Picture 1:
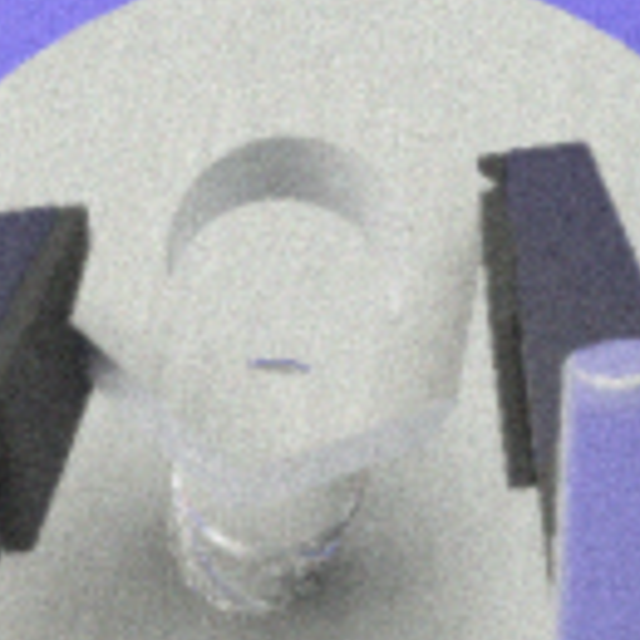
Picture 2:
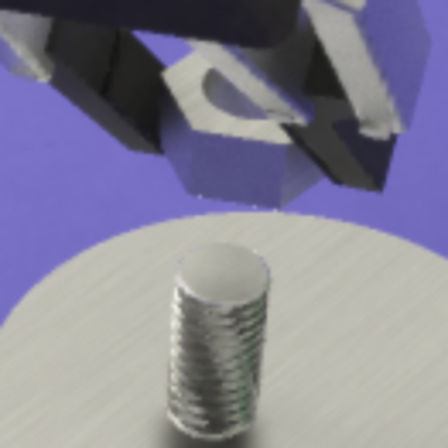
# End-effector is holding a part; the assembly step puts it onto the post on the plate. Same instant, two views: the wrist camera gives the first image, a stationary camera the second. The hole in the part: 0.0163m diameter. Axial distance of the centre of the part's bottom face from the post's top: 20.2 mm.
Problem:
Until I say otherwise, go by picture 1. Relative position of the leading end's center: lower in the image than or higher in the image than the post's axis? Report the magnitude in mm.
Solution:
higher, 6.3 mm
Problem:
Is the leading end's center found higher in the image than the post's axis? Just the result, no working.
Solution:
yes
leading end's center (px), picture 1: [279, 307]
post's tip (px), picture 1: [271, 454]
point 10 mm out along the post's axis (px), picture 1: [278, 426]
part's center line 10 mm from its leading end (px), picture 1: [287, 266]
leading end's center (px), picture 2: [246, 154]
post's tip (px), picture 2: [223, 271]
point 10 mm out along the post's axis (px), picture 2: [227, 225]
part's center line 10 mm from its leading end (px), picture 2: [251, 105]
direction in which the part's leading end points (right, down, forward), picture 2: [-0.08, 0.76, 0.64]
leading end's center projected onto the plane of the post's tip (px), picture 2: [238, 248]
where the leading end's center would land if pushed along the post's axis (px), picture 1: [265, 374]
